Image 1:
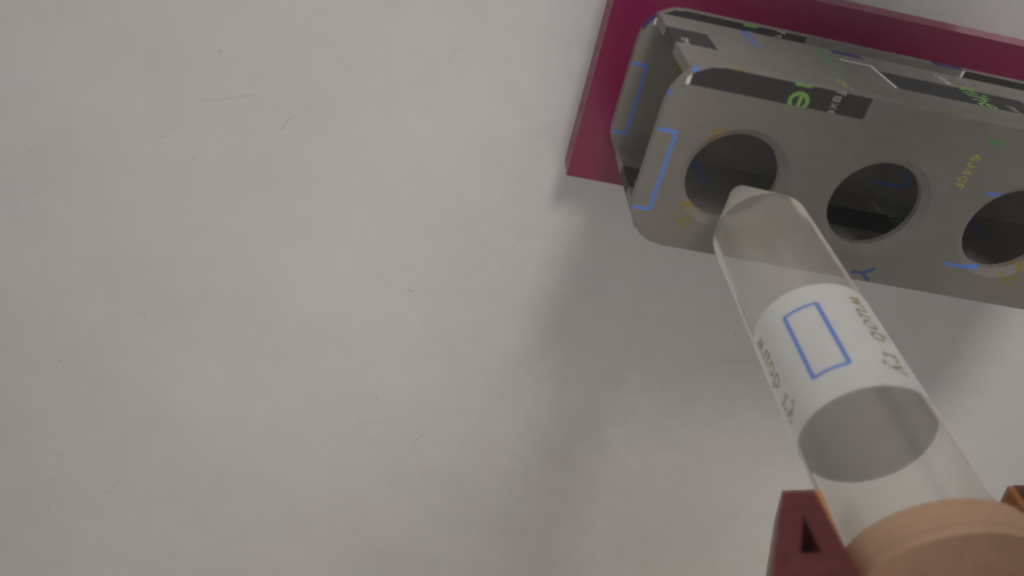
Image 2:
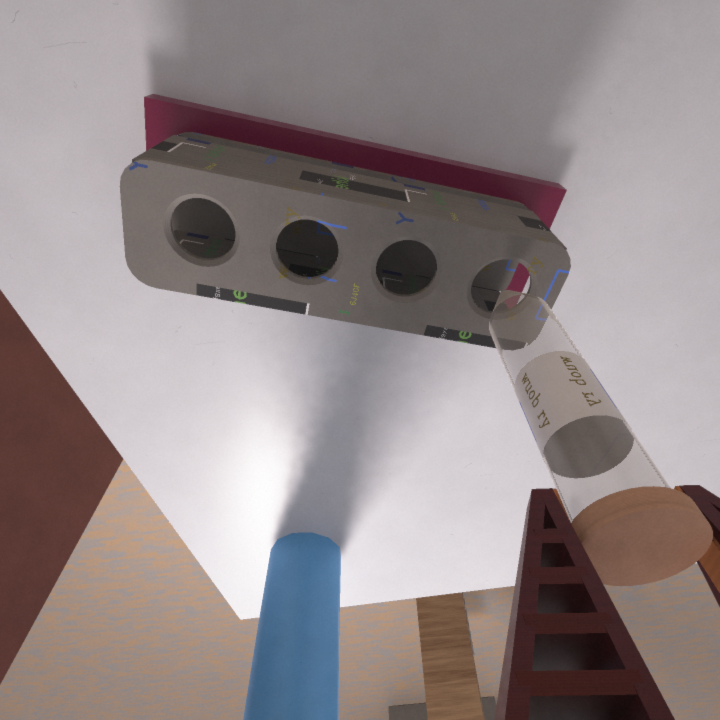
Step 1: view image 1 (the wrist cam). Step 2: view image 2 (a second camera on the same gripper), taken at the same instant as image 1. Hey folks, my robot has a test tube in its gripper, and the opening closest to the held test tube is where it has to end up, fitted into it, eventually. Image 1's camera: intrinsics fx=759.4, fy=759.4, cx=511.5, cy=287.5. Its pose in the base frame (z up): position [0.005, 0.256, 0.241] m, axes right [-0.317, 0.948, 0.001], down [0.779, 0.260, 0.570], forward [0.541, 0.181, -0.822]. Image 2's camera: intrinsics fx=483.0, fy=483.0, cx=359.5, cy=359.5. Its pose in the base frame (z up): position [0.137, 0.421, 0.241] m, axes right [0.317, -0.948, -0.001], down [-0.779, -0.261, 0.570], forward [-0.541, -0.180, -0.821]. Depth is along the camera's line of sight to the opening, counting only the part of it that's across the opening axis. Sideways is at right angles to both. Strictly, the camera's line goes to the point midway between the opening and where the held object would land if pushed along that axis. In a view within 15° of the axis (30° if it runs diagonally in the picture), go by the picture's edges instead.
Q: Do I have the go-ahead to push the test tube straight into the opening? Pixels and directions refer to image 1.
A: Yes. It's lined up and straight, so slide it straight in.

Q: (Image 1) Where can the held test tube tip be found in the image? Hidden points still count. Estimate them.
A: [740, 195]

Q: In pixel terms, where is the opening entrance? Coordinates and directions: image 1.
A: [733, 180]

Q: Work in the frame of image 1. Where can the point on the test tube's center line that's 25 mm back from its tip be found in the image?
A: [768, 247]

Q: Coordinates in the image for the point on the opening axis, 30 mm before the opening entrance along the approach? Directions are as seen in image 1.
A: [765, 241]

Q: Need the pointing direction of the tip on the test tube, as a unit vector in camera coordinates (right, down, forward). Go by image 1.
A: [0.00, -0.57, 0.82]

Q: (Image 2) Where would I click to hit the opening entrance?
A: [502, 289]

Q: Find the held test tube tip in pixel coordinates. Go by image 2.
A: [506, 296]

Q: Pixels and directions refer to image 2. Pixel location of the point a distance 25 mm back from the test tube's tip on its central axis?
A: [523, 329]

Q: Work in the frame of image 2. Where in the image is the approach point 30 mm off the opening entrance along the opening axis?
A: [522, 327]

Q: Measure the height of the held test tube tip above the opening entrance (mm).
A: 7

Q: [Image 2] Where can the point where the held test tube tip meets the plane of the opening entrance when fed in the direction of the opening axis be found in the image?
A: [501, 288]

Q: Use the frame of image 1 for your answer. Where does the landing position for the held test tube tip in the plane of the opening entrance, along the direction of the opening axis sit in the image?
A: [733, 182]

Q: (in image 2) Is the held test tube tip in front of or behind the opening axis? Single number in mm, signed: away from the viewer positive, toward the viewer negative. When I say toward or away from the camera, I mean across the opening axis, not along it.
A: -1

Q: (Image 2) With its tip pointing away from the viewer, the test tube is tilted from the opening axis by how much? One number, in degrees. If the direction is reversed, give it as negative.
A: 0.0
